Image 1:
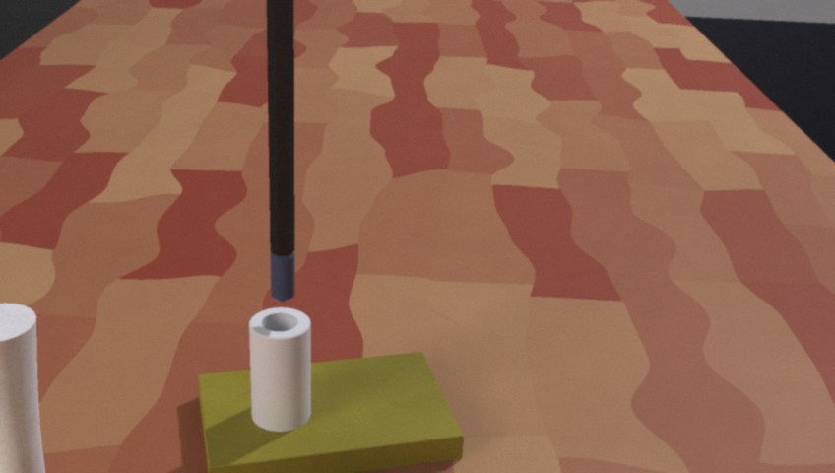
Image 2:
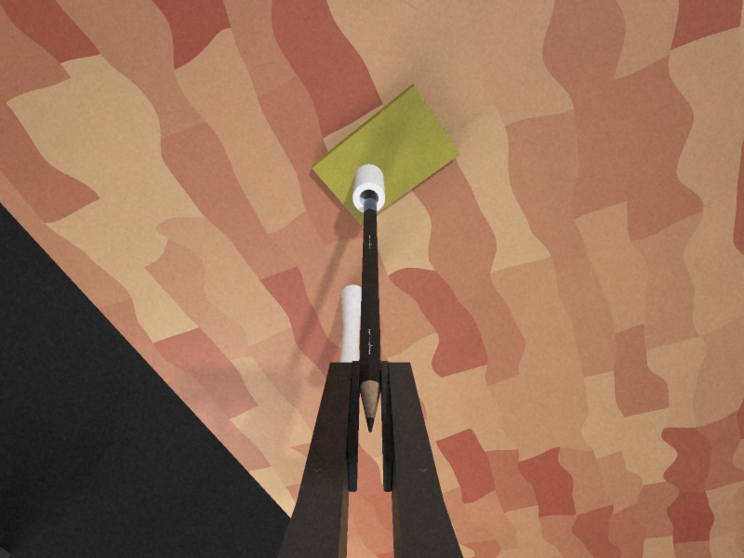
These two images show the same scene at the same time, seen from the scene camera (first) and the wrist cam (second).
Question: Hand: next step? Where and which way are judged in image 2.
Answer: It's lined up and straight, so push it straight in.
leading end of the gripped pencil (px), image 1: (282, 297)
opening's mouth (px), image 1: (279, 322)
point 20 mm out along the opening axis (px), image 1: (279, 262)
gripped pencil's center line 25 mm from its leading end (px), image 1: (282, 219)
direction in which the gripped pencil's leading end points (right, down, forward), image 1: [-0.05, 0.90, 0.43]
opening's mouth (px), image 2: (368, 198)
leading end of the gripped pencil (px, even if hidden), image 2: (370, 203)
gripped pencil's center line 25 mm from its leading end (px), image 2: (370, 222)
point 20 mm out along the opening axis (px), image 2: (368, 213)
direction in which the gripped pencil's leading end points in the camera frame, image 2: [0.00, -0.52, 0.86]
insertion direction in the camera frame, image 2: [0.00, -0.52, 0.85]
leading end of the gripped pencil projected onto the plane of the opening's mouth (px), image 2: (370, 197)
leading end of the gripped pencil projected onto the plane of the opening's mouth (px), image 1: (283, 321)
